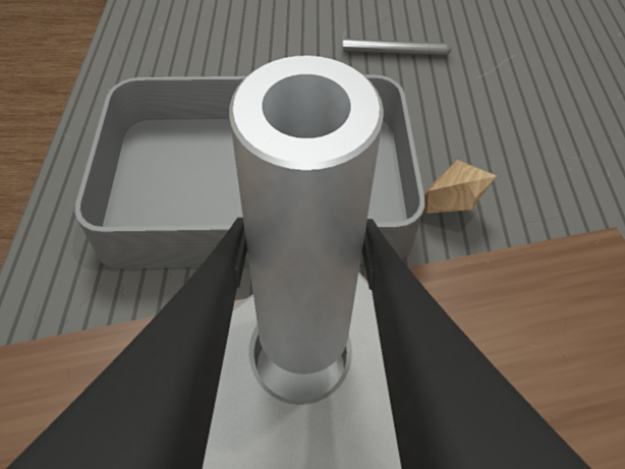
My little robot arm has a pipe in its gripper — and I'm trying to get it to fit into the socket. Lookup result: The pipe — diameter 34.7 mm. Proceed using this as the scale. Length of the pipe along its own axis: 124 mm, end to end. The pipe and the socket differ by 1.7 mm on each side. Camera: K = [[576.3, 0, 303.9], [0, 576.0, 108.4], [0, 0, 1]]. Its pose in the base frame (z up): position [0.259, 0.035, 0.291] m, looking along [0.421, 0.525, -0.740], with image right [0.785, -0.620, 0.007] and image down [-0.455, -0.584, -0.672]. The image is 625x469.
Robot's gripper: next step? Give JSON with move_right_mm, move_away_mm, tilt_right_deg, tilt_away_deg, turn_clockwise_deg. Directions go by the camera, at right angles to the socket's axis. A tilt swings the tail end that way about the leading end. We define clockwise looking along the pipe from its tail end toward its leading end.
{"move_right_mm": -1.2, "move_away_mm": -0.8, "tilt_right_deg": 0, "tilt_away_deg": -1, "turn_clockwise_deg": 0}

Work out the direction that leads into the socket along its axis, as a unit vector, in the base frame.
[0.00, 0.00, -1.00]

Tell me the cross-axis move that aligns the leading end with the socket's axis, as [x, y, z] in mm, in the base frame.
[-1.4, 0.1, 0.0]
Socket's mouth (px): [300, 348]
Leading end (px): [303, 326]
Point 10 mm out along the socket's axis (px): [300, 339]
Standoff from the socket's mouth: 2.1 cm
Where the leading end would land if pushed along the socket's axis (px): [303, 346]
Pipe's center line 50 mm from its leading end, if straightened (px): [304, 265]
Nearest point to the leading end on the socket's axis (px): [300, 328]
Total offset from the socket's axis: 0.1 cm
